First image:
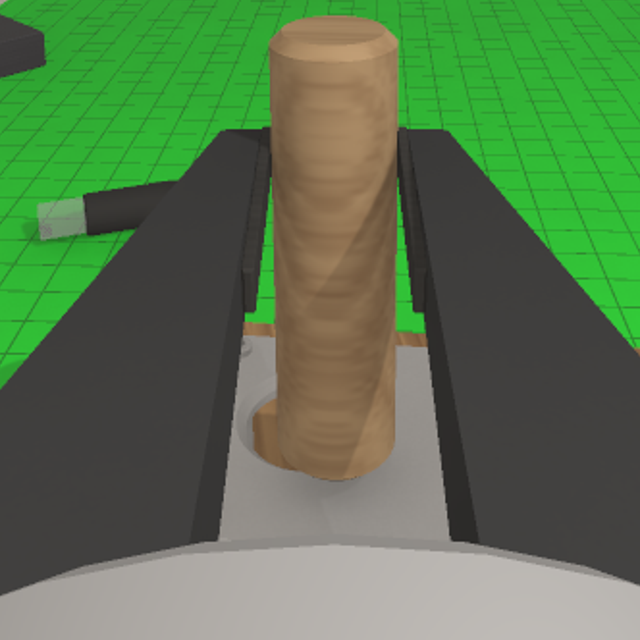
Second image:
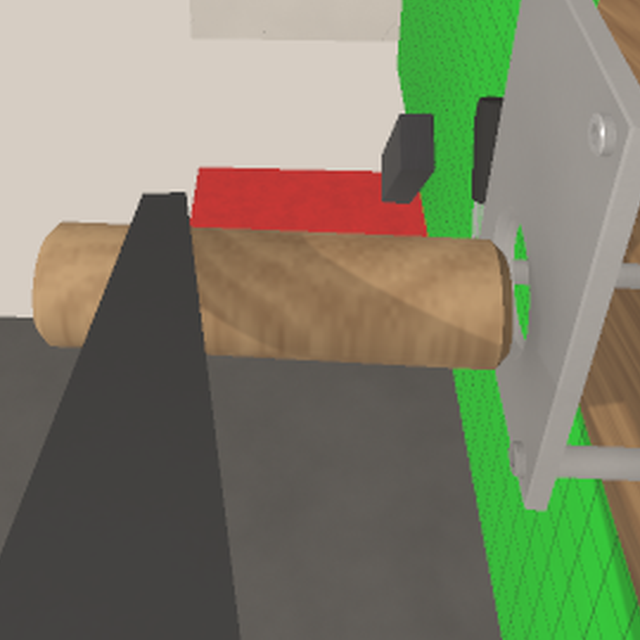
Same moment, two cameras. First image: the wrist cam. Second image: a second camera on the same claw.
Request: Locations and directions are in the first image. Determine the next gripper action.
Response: Shift the held cylinder 5.5 mm to the left and 12.3 mm further from the camera. Then guide it straight in.
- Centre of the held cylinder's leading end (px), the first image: (336, 445)
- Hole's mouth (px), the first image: (306, 416)
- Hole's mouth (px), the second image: (509, 280)
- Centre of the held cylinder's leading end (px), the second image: (502, 304)
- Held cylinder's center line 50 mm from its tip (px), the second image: (201, 289)
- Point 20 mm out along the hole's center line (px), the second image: (396, 277)
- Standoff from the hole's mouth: 4.4 mm
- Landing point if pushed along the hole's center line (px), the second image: (529, 304)
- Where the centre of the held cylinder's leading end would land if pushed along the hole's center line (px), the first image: (336, 465)
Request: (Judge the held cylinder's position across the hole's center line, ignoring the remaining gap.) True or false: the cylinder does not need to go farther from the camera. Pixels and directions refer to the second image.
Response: False
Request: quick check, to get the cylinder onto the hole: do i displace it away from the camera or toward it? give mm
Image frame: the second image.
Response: away from the camera, 12.9 mm
